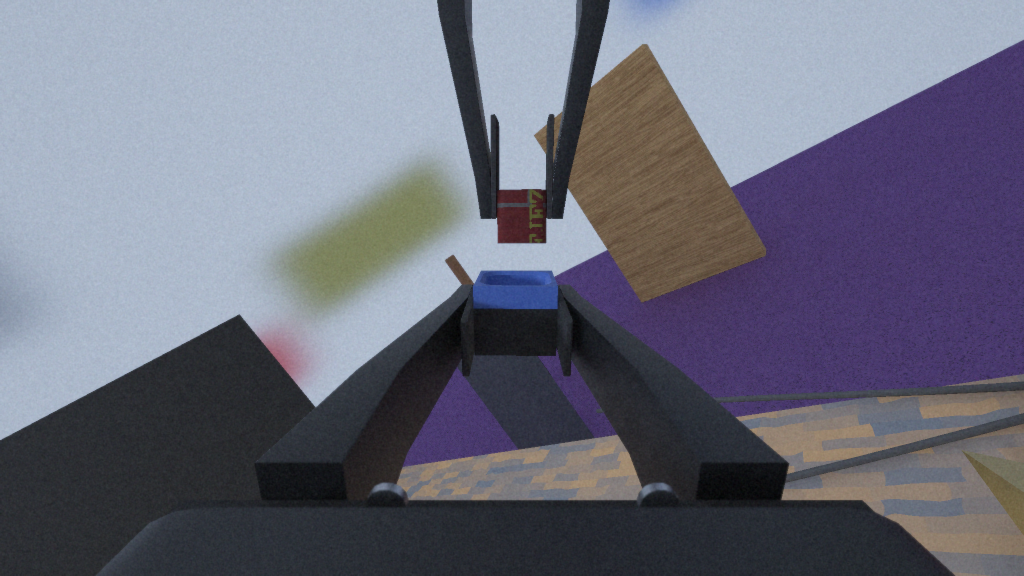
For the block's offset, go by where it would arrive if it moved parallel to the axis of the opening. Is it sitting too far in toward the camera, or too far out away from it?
Too far out away from it
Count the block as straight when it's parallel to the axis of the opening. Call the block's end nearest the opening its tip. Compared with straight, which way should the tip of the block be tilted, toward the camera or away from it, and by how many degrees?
Away from the camera, 8°
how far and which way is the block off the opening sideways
2.2 mm right
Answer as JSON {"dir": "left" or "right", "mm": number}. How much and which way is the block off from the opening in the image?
{"dir": "right", "mm": 2.2}
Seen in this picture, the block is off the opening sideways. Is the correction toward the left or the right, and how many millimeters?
Toward the left, 2.2 mm
